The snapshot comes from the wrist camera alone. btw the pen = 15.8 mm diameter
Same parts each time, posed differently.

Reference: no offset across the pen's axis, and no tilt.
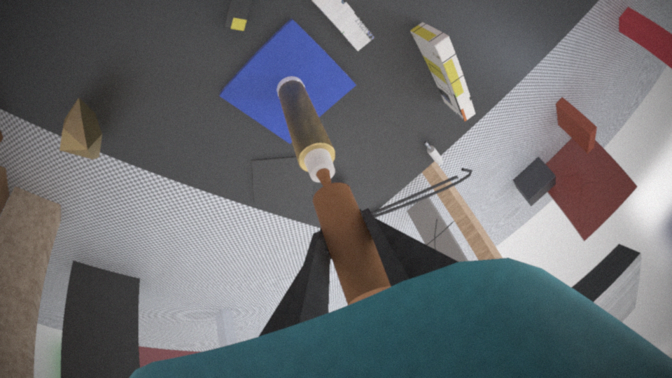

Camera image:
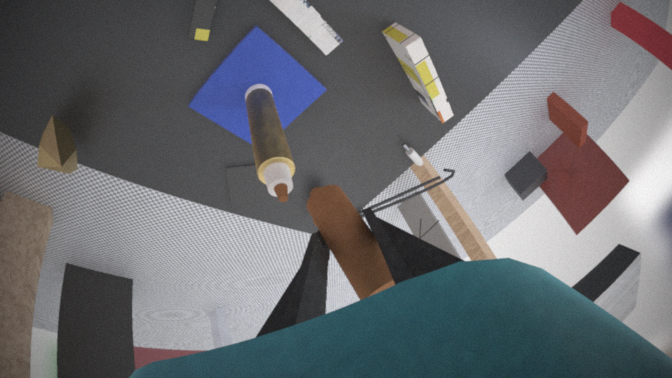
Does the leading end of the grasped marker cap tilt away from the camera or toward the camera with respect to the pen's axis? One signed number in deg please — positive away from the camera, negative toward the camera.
2
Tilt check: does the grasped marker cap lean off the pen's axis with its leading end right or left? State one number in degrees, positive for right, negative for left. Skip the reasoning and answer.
-8
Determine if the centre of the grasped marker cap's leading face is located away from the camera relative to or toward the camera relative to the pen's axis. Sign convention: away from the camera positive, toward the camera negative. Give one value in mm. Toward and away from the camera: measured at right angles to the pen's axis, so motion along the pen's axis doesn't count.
-0.1
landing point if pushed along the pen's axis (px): [319, 187]
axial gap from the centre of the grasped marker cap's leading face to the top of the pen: 8.9 mm

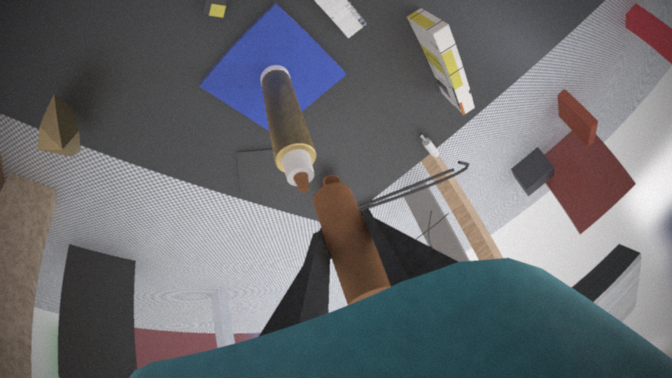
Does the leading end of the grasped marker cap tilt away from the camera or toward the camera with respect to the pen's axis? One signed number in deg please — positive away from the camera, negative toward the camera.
4
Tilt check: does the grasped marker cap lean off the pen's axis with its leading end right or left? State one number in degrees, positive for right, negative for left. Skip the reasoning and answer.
-1
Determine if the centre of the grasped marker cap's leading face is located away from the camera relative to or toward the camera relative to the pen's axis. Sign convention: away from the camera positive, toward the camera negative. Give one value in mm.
9.7
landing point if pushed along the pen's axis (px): [330, 193]
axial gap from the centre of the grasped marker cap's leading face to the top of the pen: 2.2 mm

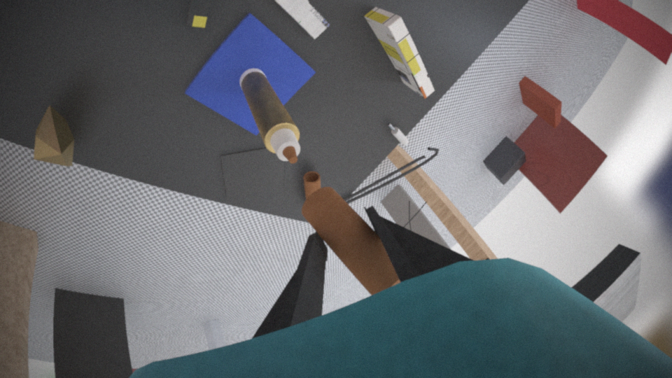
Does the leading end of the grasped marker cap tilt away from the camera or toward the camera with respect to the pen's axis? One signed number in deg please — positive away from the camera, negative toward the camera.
-4
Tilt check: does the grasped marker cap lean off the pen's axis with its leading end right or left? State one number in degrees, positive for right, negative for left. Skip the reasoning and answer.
-11
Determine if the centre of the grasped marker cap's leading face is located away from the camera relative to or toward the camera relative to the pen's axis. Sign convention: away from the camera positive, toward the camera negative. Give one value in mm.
6.2
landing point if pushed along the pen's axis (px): [298, 166]
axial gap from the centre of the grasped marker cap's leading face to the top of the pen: 29.2 mm

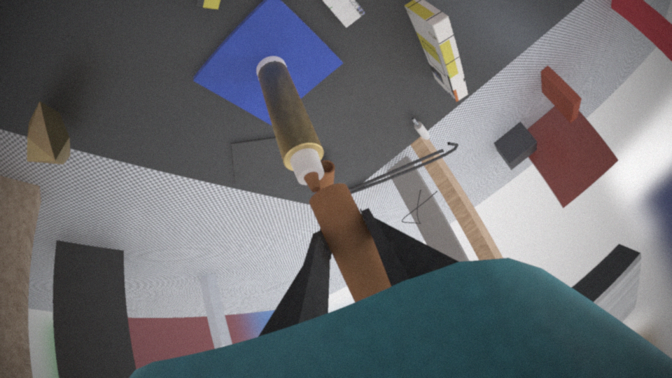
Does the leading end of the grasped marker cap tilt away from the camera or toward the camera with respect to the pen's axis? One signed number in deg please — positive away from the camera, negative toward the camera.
-8
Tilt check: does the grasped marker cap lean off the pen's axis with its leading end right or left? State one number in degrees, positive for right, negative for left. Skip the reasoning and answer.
-3
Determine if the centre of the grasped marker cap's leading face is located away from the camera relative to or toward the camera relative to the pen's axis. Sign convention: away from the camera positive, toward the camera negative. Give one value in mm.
1.6
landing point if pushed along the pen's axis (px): [325, 187]
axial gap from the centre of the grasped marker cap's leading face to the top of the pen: 4.2 mm

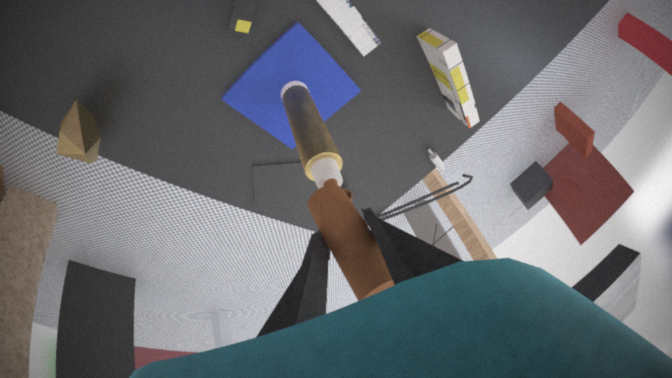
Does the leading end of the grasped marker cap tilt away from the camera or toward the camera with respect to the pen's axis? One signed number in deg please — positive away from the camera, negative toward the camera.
1
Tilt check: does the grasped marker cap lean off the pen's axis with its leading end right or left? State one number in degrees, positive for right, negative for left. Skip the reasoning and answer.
-8
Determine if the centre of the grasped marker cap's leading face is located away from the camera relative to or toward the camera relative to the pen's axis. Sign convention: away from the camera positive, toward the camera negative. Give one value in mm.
-1.2
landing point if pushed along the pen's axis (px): [325, 197]
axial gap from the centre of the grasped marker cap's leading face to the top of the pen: 1.6 mm

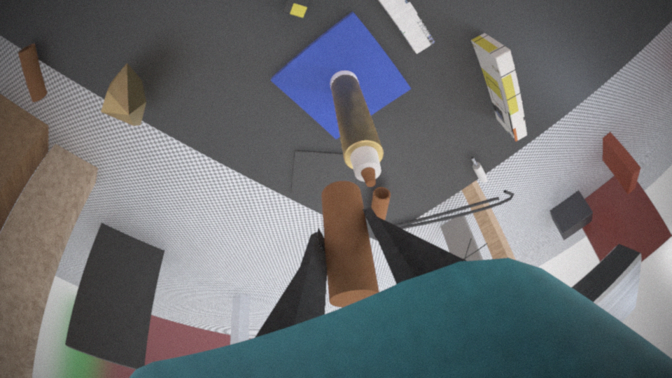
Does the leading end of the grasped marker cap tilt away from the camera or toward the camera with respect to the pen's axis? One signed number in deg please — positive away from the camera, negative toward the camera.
1
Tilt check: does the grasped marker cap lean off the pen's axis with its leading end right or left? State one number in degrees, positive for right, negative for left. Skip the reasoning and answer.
1
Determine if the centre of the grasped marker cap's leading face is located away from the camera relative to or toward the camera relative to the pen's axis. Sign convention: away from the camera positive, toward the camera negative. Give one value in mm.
3.1
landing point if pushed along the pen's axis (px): [341, 193]
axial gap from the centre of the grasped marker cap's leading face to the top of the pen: 0.4 mm

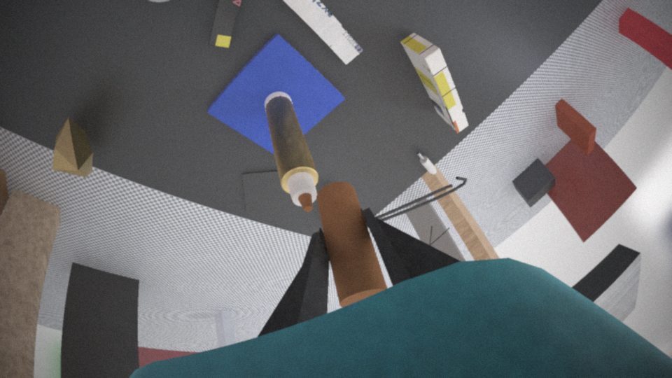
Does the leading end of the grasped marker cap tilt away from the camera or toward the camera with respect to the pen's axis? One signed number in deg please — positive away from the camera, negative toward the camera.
1
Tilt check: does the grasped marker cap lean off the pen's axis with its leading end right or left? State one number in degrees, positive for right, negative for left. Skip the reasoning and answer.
5
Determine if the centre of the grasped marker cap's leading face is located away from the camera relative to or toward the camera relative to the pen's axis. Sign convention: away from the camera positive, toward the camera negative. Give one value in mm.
-6.0
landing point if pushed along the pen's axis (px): [334, 192]
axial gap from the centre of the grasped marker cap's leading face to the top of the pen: 2.1 mm
